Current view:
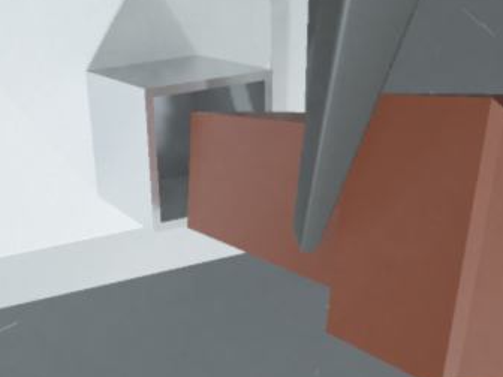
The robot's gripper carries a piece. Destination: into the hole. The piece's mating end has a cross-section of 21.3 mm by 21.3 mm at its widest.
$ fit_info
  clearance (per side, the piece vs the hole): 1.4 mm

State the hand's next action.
Swing the piece's back end 4° toward the bottom of the picture and 5° further from the camera, pivoting on its tip. Turn it 8° anticlockwise, as seen from its back end. Shift the piece 1.1 mm toward the top of the picture and 3.3 mm nearer to the camera. Then slide it straight in.
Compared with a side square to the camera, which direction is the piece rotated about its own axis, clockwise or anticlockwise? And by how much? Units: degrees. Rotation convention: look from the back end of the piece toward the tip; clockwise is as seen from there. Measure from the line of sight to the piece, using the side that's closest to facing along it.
Anticlockwise, 12°
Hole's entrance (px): (211, 152)
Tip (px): (239, 170)
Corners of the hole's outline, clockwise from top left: (153, 97), (265, 79), (263, 201), (160, 223)
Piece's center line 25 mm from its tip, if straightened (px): (312, 200)
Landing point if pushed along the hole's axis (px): (223, 163)
